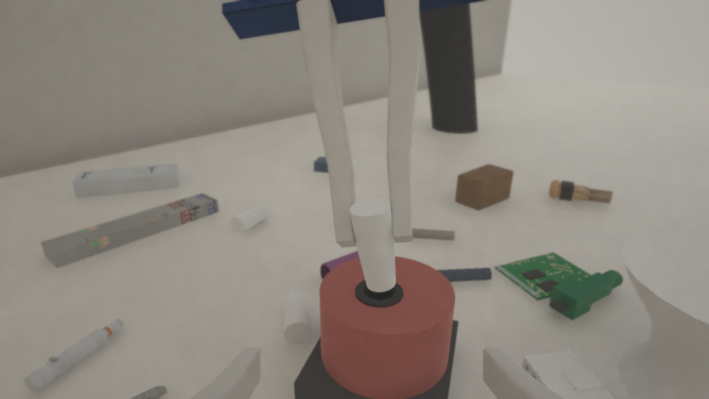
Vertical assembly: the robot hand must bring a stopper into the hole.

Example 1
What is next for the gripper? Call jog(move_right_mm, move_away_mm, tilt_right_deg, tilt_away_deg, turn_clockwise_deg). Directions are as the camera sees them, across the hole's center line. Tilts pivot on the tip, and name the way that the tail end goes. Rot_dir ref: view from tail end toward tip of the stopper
jog(-0.8, 22.1, 9, 2, 0)
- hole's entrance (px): (379, 290)
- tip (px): (381, 283)
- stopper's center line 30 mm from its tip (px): (370, 212)
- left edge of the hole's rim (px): (363, 289)
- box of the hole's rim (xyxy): [363, 281, 395, 299]
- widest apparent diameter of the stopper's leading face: 29 px
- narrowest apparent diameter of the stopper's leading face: 17 px
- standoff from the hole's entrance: 19 mm
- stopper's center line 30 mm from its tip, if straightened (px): (383, 211)
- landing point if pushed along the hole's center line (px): (379, 322)
